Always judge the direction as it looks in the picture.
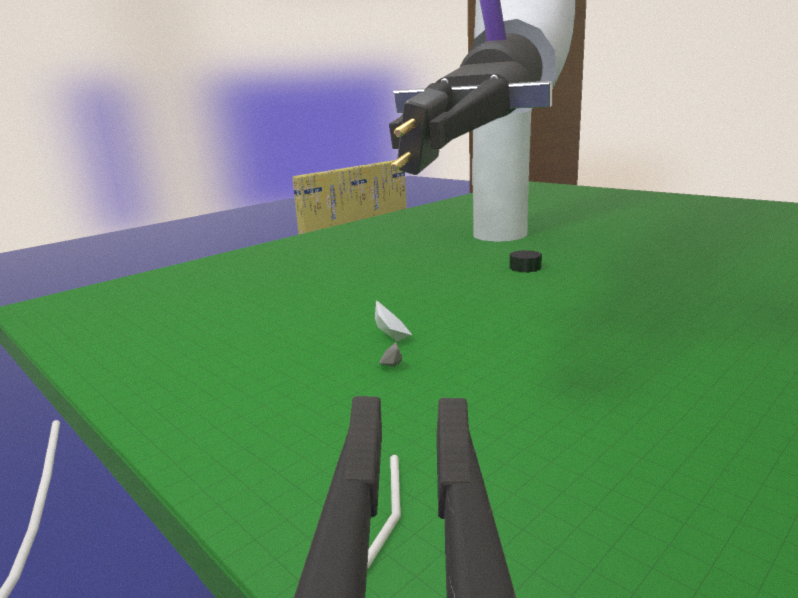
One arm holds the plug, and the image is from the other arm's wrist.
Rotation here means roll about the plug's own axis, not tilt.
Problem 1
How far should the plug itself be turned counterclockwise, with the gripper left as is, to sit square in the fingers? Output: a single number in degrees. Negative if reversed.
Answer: 16
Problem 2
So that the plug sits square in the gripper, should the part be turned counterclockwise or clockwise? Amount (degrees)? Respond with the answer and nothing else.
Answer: Counterclockwise, 16°
